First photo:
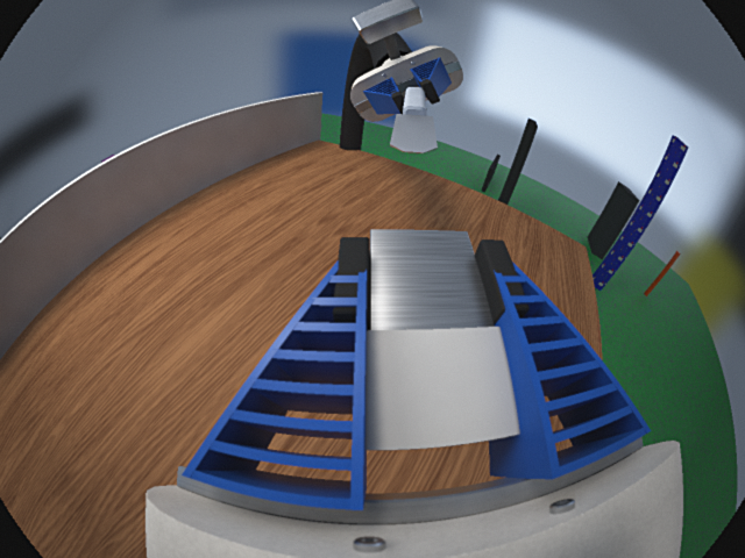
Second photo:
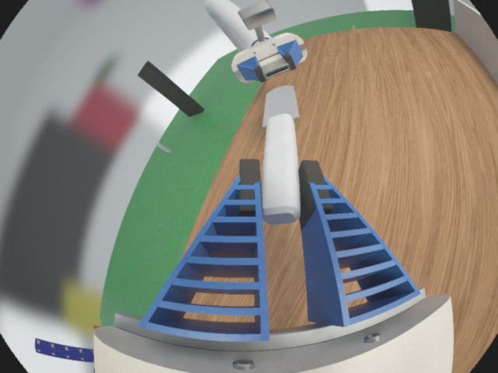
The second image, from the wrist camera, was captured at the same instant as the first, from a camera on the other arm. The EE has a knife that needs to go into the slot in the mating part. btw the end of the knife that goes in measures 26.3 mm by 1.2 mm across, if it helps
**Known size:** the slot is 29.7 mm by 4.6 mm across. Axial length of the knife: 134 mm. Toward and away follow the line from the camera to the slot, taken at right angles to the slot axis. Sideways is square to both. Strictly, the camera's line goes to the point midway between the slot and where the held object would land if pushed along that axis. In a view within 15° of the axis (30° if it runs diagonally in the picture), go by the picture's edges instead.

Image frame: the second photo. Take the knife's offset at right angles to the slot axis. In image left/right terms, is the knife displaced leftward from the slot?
Yes
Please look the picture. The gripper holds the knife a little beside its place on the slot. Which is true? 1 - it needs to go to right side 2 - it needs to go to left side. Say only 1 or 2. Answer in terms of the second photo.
1
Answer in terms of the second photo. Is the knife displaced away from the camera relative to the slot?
No
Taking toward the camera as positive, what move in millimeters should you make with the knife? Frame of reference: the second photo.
-3.7 mm
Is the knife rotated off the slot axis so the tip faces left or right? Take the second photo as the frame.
Right
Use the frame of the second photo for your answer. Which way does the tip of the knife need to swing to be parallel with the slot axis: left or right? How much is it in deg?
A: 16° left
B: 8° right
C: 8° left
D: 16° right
C
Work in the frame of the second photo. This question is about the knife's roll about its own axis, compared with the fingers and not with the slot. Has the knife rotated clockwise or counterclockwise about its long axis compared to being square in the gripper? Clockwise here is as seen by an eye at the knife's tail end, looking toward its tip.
Counterclockwise
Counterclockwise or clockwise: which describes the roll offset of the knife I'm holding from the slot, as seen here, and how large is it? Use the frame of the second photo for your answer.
Clockwise, 2°.
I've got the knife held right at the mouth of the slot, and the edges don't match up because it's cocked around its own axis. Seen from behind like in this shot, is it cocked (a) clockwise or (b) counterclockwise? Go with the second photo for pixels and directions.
a
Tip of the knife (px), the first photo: (413, 152)
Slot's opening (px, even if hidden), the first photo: (418, 239)
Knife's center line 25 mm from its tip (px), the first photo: (414, 134)
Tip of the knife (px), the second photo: (279, 87)
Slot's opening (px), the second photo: (277, 71)
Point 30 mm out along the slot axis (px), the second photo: (280, 78)
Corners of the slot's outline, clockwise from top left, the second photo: (265, 74), (287, 65), (288, 69), (267, 77)
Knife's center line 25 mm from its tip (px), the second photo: (280, 98)
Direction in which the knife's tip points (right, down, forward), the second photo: [0.12, -0.81, 0.58]
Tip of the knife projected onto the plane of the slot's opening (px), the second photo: (272, 70)
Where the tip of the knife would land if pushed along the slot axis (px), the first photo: (433, 232)
